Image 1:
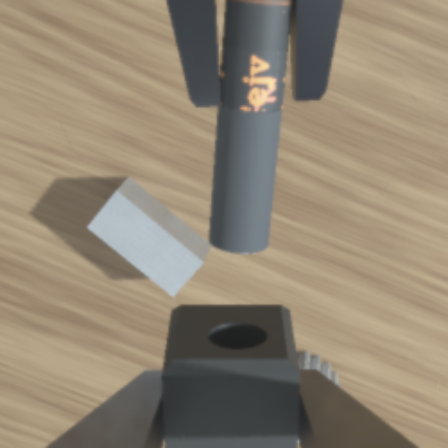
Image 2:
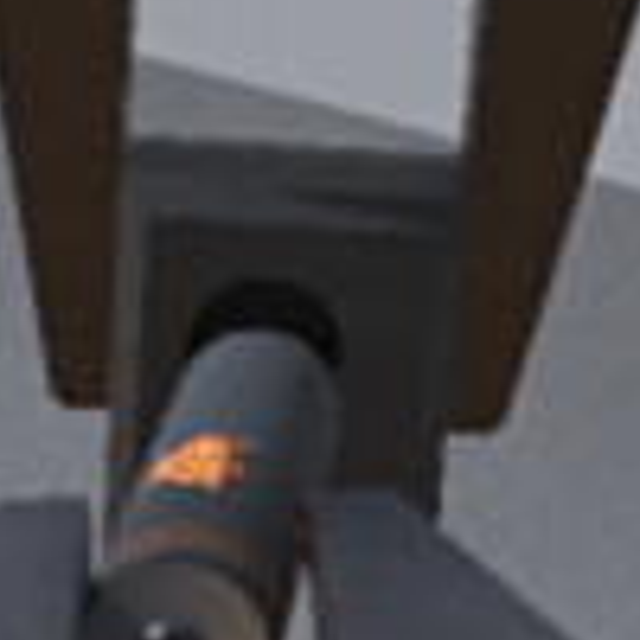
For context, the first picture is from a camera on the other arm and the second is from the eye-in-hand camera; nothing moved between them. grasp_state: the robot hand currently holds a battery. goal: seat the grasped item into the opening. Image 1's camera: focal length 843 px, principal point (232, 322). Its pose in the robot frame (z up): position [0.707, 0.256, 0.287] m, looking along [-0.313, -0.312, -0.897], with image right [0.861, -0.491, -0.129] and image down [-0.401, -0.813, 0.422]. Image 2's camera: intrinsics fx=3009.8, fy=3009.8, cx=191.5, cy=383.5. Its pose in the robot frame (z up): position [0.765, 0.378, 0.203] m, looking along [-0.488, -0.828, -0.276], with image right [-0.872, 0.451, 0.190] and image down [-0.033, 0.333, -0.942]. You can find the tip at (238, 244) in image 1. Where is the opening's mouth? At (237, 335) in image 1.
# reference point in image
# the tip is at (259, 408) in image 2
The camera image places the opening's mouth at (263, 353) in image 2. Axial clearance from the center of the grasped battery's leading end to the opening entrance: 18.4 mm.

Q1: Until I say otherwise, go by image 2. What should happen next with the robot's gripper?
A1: Tilt the battery's rear end 5° right, pivoting on its tip. Move the battery 1 mm away from the camera. Then slide it straight in.
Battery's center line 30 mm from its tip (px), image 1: (253, 67)
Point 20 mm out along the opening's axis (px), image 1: (237, 233)
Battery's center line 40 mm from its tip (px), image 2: (184, 624)
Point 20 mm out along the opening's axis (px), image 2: (259, 437)
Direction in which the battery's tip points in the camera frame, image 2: [0.12, -0.27, 0.96]
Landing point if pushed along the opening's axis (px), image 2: (264, 334)
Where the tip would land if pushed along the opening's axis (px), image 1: (238, 339)
